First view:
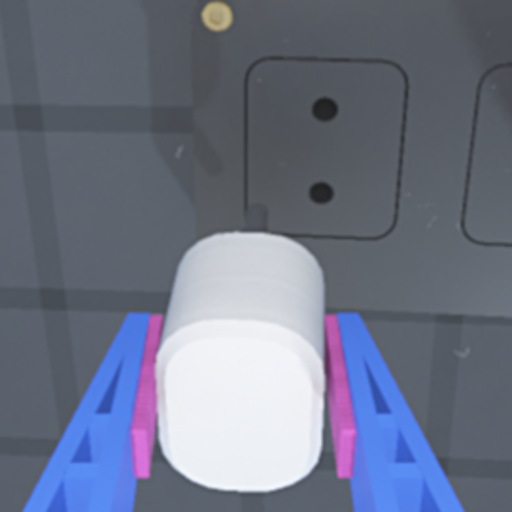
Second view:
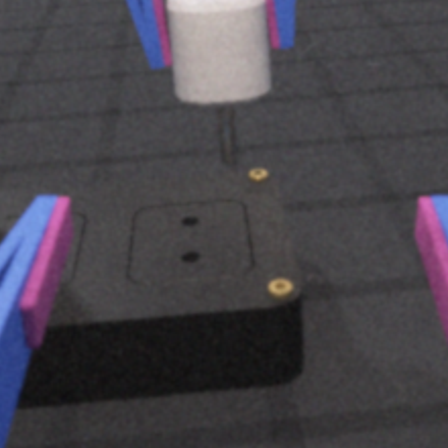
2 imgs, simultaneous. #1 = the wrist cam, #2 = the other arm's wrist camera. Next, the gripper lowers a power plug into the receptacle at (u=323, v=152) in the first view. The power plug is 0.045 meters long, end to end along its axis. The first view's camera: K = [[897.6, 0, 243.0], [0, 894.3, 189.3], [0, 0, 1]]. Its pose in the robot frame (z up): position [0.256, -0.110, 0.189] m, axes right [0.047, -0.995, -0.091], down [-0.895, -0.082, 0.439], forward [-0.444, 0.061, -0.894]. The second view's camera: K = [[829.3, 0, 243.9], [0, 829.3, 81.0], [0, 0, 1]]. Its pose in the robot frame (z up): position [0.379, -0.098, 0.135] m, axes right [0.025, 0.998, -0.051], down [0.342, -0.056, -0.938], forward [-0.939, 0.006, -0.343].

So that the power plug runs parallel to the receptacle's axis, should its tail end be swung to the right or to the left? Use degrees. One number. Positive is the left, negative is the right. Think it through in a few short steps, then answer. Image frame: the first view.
Tip at (257, 252)
30 mm back along its center line: (246, 352)
If it were straight, that would be at (243, 342)
The difference has a component of 3.3 px to the right
At about 5.98 px/mm, that's 3.3 / 5.98 = 0.6 mm
Its tail end leans asin(0.6 / 30) = 1° that way, so its tip points to the left
=> +1
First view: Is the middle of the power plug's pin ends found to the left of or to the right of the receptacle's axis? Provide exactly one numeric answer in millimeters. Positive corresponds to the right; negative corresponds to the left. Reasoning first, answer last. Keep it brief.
Tip at (257, 252), receptacle at (323, 152)
Gap along the axis ≈ 18.9 mm
Pushed straight in, it lands at (264, 208)
Its miss has a component of 53.2 px to the left
Scale that way ≈ 4.74 px/mm
Offset = 53.2 / 4.74 = 11.2 mm
=> -11.2
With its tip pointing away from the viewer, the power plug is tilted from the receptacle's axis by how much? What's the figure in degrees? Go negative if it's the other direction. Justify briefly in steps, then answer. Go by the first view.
If it were straight, the power plug would be seen about 30° from end-on
It's seen about 34° from end-on
Its tail end leans 34 - 30 = 4° away from the viewer, so its tip points toward the viewer
=> -4
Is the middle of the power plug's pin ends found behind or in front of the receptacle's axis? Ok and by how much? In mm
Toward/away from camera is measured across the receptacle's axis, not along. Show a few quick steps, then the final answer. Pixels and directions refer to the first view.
The first view: tip at (257, 252), receptacle at (323, 152)
The second view: tip at (227, 151), receptacle at (190, 238)
Let g be the gap along the axis, d the offset away from the first view's camera, and s the offset to the right in the first view
s ≈ -11.2 mm
In the first view it looks 20.0 mm out along the axis: 0.4 g + 0.91 d + 0.07 s = 20.0
In the second view it looks 23.1 mm out along the axis: 0.86 g + 0.5 d + 0.05 s = 23.1
Solving: g = 19.1 mm, d = 14.4 mm
=> 14.4 mm behind
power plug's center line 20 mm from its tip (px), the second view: (222, 83)
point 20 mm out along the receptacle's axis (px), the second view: (184, 172)
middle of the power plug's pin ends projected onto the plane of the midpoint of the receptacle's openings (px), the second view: (231, 210)
